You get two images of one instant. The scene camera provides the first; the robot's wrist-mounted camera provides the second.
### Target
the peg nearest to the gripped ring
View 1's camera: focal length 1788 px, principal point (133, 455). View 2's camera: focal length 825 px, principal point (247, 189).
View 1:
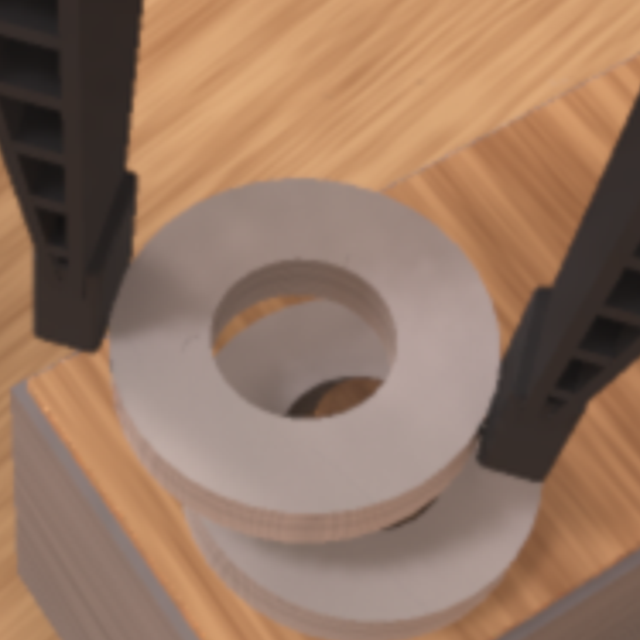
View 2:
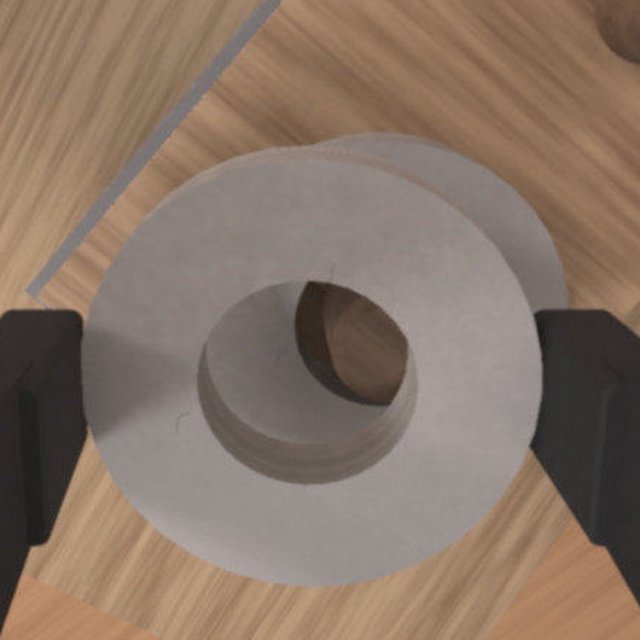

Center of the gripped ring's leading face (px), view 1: (299, 371)
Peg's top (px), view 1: (373, 422)
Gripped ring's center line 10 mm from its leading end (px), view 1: (303, 337)
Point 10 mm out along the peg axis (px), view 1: (384, 391)
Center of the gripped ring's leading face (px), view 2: (306, 352)
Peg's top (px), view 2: (394, 351)
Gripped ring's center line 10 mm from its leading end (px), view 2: (306, 385)
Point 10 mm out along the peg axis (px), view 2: (407, 382)
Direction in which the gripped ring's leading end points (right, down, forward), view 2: [0.07, -0.22, 0.97]
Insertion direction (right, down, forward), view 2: [0.00, -0.21, 0.98]
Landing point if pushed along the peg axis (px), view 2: (303, 338)
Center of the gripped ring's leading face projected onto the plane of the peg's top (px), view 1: (295, 387)
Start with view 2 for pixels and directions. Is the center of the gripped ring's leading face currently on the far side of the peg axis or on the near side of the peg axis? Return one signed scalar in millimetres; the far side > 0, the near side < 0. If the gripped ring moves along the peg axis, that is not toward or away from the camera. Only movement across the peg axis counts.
-5.8
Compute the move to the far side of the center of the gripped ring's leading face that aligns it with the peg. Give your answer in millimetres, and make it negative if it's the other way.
+5.8
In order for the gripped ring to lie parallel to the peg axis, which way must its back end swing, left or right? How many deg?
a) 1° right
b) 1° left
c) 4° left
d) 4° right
d
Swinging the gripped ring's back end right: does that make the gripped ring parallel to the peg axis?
Yes
